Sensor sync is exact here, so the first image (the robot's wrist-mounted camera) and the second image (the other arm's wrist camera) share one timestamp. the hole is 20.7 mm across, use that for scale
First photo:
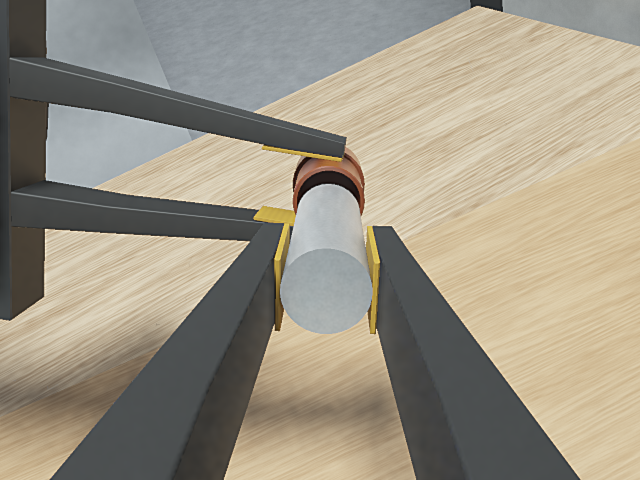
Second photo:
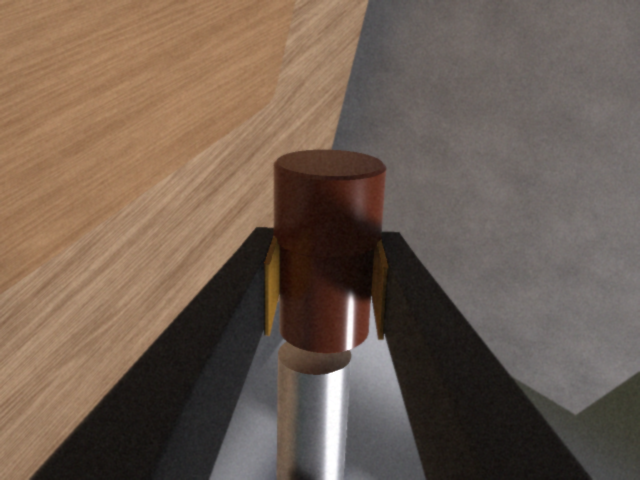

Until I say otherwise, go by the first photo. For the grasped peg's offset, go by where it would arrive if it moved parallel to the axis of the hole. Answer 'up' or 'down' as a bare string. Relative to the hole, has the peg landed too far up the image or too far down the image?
down
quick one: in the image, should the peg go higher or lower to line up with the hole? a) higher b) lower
a
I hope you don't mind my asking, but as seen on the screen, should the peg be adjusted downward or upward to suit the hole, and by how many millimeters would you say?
Upward, 2.3 mm
